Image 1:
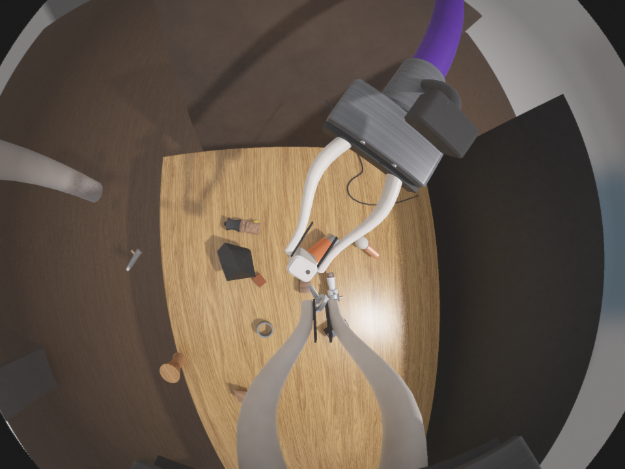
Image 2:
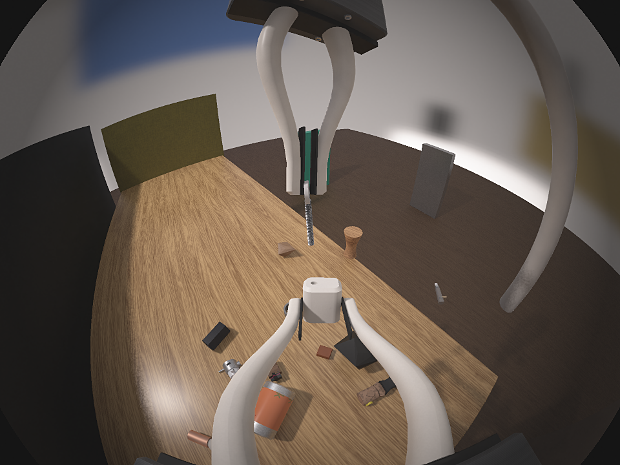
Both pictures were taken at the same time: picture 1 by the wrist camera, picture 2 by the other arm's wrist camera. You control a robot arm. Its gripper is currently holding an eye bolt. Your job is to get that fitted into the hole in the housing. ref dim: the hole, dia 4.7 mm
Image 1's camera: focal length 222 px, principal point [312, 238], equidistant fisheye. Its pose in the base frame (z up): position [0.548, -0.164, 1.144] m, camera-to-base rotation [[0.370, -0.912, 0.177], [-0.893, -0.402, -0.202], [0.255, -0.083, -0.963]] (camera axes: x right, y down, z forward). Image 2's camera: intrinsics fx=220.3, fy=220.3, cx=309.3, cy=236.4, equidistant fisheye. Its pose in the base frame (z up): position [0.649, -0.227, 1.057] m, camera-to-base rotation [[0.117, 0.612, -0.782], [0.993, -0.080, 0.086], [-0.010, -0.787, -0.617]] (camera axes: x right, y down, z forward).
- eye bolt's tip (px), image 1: [310, 286]
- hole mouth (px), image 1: [307, 272]
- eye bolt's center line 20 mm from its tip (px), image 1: [315, 295]
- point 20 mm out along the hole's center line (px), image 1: [308, 281]
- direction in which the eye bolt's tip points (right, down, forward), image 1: [-0.20, -0.13, 0.97]
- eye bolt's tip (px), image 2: [311, 244]
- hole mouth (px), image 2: [314, 283]
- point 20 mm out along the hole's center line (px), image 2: [314, 254]
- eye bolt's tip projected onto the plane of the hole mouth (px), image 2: [310, 283]
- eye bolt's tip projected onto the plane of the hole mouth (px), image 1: [309, 273]
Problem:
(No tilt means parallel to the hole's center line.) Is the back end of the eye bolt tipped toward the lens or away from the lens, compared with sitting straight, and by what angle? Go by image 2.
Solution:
Toward the lens, 12°
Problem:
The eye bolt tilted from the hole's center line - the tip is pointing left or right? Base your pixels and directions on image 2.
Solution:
right
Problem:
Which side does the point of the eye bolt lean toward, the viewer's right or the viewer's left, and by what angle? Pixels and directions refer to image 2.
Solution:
The viewer's right, 4°
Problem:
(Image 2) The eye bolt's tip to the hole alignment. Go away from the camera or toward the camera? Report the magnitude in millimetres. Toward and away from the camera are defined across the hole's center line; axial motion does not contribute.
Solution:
0 mm
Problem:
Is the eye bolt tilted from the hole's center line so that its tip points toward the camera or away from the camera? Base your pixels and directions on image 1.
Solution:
away
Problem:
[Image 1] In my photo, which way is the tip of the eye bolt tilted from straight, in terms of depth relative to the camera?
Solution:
Away from the camera
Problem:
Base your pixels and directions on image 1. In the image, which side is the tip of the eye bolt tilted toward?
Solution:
Left
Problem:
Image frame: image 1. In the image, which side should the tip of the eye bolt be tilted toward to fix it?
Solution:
Right
